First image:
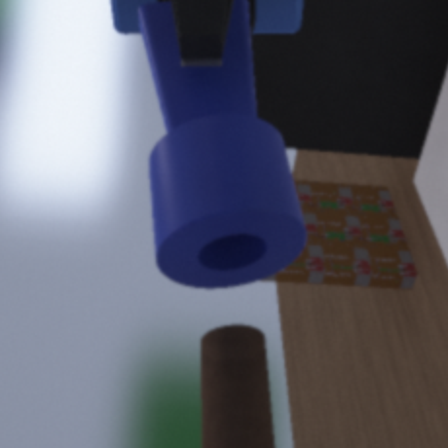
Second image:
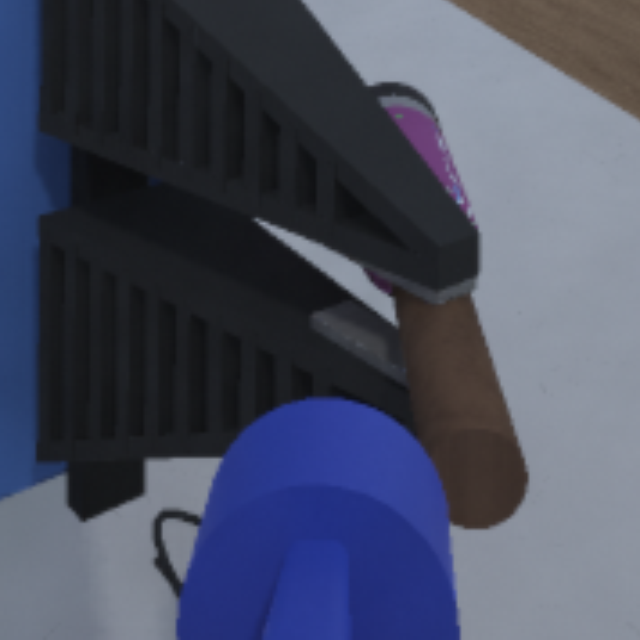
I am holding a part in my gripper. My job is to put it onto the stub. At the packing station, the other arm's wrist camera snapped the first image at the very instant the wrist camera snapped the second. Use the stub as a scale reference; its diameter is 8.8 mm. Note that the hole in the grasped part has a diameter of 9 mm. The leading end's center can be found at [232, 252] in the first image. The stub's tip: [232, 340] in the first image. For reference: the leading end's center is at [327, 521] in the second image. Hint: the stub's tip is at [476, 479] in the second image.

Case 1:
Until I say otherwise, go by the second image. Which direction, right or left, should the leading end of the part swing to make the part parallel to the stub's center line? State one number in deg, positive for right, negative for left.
-3.1
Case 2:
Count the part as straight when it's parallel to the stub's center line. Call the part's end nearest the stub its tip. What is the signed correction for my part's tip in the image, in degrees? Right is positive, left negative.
-3.1°
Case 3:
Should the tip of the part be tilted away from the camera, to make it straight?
No
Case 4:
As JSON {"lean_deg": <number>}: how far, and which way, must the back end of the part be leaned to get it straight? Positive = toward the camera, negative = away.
{"lean_deg": -6.1}
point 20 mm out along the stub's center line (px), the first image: [226, 215]
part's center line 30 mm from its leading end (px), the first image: [204, 81]
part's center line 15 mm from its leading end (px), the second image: [317, 631]
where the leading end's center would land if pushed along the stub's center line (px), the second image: [325, 484]
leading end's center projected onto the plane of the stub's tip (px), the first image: [235, 290]
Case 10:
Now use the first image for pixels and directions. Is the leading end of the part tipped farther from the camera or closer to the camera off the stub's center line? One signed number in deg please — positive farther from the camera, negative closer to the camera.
4.1
